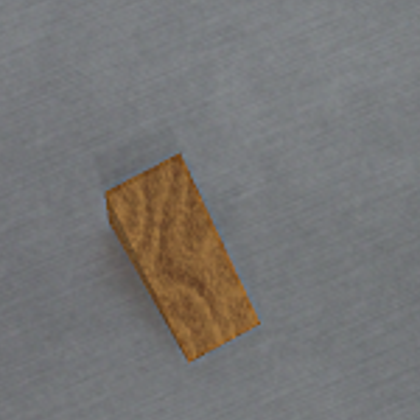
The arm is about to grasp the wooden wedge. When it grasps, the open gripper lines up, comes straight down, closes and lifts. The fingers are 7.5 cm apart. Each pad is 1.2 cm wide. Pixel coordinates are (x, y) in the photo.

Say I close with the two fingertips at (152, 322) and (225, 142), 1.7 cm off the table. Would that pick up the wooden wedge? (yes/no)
no
